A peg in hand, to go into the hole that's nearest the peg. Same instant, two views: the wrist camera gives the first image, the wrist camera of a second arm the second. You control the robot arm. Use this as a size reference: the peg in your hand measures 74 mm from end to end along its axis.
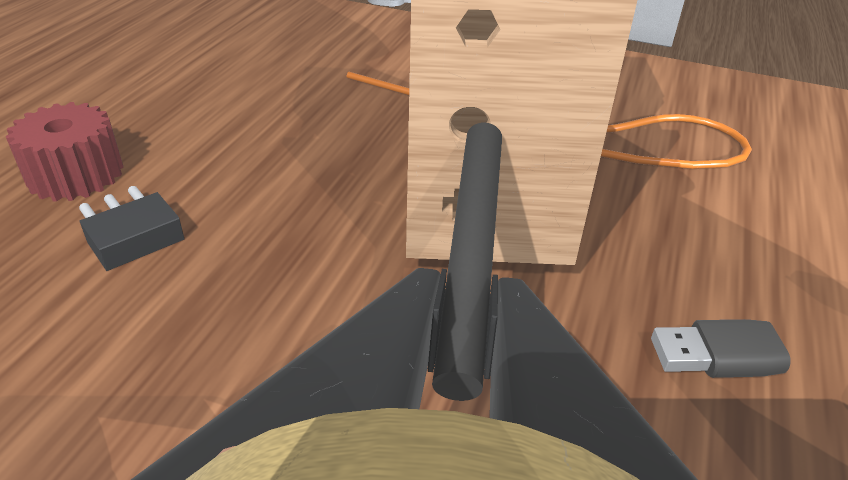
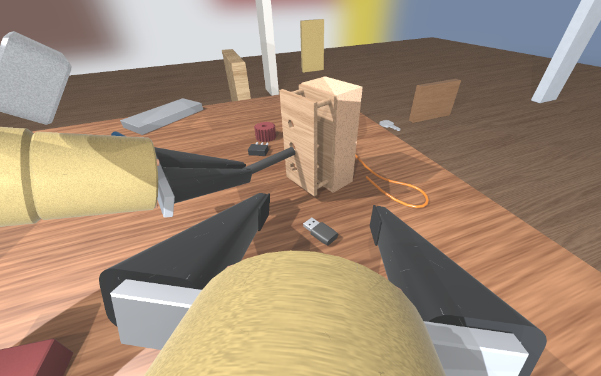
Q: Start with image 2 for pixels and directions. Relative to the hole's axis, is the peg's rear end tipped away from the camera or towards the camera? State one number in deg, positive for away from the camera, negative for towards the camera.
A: 7
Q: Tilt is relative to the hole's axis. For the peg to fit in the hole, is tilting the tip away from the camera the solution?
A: Yes
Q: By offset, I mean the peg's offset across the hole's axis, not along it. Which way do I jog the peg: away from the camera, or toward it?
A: away
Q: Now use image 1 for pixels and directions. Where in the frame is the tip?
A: (484, 137)
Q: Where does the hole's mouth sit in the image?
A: (469, 125)
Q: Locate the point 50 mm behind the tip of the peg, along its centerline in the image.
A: (468, 285)
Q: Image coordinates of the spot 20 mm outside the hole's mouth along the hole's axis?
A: (471, 170)
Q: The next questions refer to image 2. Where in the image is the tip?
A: (292, 150)
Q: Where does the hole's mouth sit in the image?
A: (292, 147)
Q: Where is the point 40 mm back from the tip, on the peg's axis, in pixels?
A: (258, 166)
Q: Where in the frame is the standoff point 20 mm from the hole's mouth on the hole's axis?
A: (276, 153)
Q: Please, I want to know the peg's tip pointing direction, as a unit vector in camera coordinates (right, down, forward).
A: [0.82, -0.43, 0.38]
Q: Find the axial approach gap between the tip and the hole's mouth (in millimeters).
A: 2.2 mm
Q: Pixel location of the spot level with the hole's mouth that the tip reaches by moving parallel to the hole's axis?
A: (294, 150)
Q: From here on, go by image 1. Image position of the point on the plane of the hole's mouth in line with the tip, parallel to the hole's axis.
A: (484, 132)
